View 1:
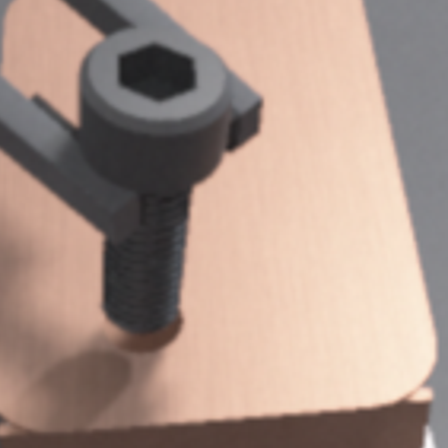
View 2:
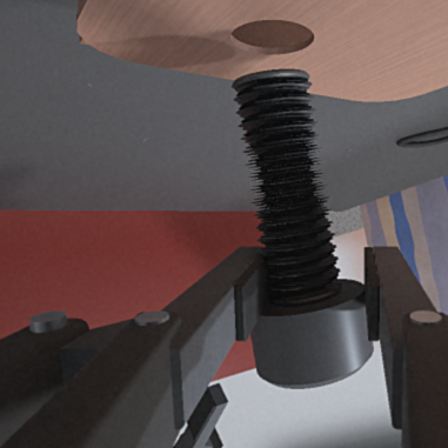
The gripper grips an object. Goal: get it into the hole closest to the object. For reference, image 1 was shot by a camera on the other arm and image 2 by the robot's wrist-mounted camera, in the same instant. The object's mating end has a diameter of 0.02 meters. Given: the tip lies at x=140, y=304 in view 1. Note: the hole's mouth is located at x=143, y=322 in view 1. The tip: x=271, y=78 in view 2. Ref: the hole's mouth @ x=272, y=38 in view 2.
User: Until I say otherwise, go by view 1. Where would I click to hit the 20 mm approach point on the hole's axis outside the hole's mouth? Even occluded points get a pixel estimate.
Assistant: x=135, y=268

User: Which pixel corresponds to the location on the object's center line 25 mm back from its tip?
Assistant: x=145, y=237

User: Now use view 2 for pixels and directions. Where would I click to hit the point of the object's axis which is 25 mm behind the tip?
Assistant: x=287, y=178

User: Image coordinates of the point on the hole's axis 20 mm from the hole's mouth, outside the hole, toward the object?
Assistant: x=278, y=119

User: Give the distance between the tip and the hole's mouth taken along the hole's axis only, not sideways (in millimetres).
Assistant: 9 mm

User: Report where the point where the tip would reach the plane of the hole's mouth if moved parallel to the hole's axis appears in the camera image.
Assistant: x=268, y=41

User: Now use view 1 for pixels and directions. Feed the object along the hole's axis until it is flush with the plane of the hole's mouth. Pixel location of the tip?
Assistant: x=144, y=328

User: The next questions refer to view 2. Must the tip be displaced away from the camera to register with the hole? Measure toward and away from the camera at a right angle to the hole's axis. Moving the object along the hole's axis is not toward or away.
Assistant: no

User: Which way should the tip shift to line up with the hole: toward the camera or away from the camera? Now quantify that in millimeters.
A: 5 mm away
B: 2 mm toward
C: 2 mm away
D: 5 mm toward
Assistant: B

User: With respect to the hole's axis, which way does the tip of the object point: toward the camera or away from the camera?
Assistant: toward

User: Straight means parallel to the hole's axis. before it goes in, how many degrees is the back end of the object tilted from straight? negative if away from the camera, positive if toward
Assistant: -7°

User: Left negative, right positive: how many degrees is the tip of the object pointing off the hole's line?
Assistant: -5°

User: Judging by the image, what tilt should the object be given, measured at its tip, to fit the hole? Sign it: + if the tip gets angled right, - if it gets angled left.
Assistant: 5°
